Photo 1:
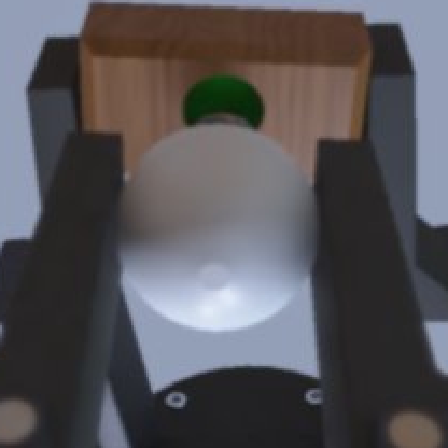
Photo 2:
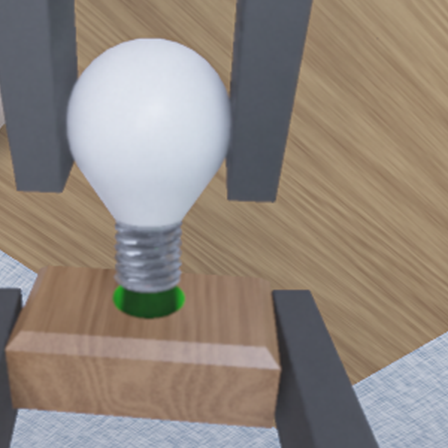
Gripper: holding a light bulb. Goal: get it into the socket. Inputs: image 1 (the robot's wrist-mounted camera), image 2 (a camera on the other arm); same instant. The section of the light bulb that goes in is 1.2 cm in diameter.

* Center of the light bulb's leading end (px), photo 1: (222, 146)
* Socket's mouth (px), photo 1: (223, 111)
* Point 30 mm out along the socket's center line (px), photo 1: (219, 222)
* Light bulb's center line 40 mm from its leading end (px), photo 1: (214, 272)
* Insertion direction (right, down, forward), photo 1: [0.02, -0.50, 0.86]
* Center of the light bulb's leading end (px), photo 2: (147, 279)
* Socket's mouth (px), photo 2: (148, 297)
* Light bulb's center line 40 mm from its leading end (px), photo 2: (150, 46)
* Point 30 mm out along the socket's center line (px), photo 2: (150, 147)
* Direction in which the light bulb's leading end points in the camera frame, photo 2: [0.00, 0.94, 0.34]
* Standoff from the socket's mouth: 6.0 mm
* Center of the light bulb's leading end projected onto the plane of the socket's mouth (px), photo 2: (147, 306)
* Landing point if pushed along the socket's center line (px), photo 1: (223, 127)

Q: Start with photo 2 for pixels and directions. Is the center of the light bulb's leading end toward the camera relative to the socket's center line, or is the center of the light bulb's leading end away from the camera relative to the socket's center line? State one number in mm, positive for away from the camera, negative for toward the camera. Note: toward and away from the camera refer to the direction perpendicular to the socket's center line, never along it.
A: -3.0

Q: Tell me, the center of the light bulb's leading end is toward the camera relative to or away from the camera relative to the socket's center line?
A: Toward

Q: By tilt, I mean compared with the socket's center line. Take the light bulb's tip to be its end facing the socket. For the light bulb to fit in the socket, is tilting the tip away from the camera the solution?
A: Yes

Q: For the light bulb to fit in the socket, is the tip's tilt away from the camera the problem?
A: No
